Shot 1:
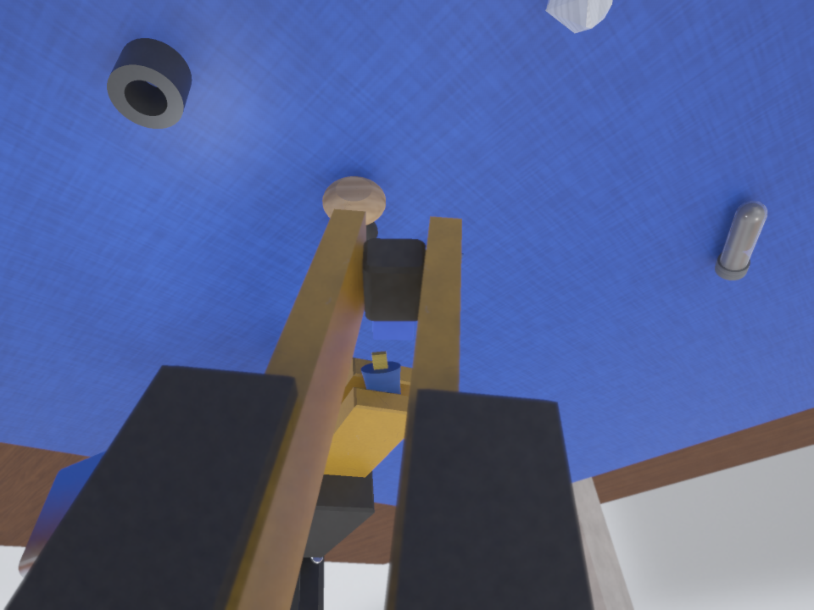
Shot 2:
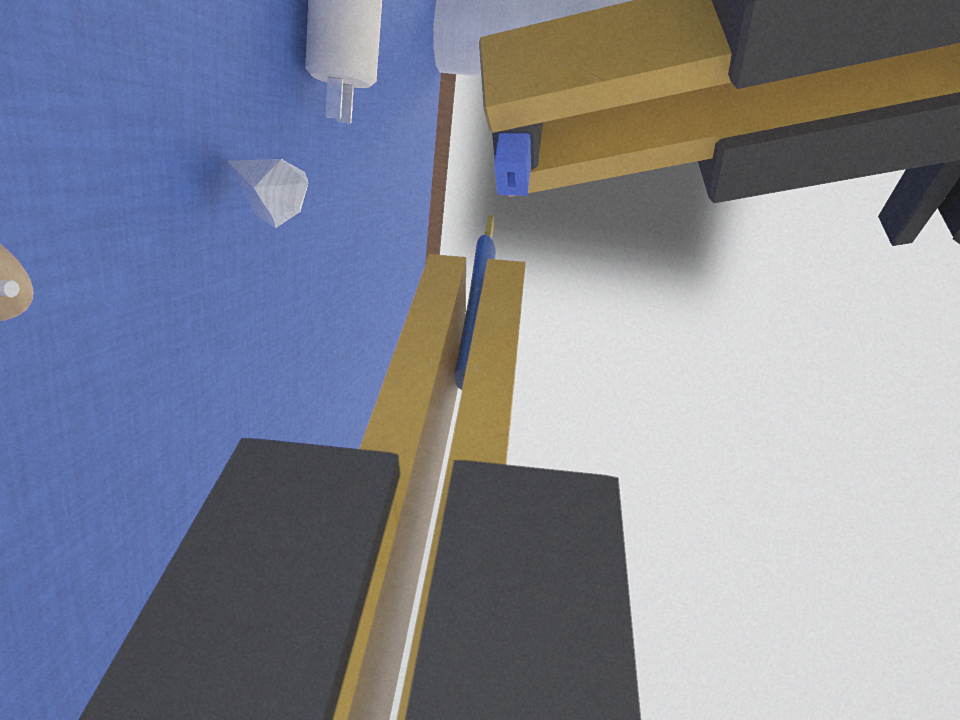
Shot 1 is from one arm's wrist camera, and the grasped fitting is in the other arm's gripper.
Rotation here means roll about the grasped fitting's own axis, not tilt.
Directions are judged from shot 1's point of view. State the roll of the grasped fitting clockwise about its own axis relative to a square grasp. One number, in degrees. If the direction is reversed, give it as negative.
0.0

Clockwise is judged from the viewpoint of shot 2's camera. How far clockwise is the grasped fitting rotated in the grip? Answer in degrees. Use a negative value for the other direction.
0.0

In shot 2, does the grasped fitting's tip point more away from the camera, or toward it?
Away
